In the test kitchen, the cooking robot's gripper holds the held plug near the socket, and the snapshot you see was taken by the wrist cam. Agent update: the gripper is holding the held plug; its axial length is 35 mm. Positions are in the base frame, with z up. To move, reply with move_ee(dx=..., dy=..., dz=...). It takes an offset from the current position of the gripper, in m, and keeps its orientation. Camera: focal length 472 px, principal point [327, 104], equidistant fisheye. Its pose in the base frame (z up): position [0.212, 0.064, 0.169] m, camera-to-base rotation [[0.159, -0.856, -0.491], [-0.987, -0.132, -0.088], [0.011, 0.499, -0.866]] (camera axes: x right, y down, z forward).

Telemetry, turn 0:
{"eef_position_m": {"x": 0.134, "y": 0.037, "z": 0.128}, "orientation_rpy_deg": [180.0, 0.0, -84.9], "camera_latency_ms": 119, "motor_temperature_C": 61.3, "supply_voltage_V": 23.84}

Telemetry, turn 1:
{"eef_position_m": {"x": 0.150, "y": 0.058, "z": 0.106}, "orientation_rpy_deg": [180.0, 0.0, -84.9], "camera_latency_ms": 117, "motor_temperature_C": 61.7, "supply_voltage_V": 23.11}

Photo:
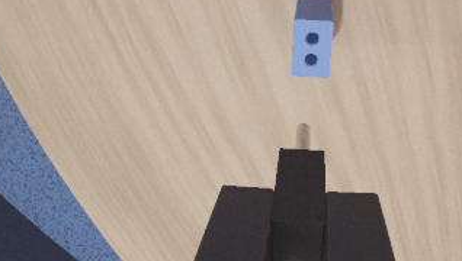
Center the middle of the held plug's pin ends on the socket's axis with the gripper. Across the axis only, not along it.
move_ee(dx=-0.002, dy=-0.001, dz=0.000)
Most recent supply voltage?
23.11 V
